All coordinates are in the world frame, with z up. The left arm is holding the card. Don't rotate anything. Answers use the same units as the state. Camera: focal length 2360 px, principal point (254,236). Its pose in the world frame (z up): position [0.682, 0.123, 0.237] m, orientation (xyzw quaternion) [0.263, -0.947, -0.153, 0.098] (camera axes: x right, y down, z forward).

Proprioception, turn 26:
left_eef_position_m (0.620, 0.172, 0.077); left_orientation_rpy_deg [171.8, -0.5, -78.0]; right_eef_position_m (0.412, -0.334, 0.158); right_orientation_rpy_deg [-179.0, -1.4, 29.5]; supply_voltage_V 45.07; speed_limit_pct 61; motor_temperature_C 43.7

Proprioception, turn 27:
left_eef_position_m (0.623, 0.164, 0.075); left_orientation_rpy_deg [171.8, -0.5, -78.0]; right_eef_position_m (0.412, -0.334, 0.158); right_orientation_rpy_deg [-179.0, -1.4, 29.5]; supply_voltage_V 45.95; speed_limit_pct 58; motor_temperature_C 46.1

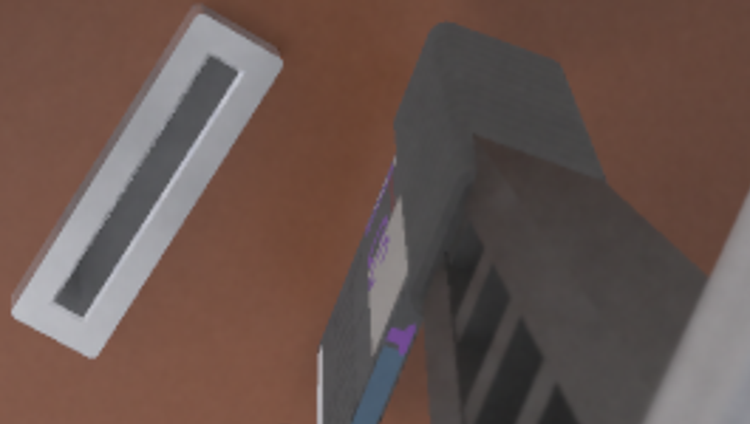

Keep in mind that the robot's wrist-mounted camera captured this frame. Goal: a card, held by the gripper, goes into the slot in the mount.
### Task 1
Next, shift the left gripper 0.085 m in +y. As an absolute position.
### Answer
(0.623, 0.249, 0.075)

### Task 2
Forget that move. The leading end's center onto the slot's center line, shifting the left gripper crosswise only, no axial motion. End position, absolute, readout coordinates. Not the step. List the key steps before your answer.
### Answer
Now at (0.623, 0.164, 0.075)
Move by (0.018, 0.008, 0.000)
x: 0.623 + 0.018 = 0.641
y: 0.164 + 0.008 = 0.172
z: 0.075 + 0.000 = 0.075
Final answer: (0.641, 0.172, 0.075)
